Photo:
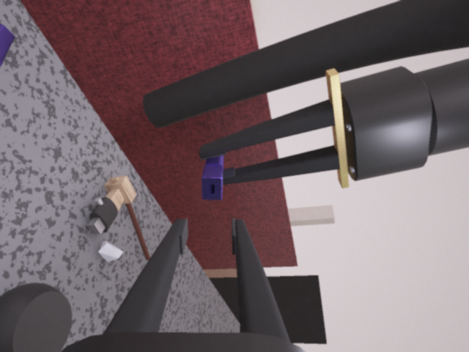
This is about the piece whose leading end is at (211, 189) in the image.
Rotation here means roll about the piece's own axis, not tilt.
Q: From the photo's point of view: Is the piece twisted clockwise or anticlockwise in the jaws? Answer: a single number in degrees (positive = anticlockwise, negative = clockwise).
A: -18
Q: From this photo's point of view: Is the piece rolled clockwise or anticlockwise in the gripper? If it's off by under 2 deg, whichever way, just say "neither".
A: Clockwise
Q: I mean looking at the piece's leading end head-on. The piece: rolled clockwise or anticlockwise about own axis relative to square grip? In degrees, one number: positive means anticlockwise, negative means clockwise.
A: -18
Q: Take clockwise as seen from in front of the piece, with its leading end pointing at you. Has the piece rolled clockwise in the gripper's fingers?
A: Yes
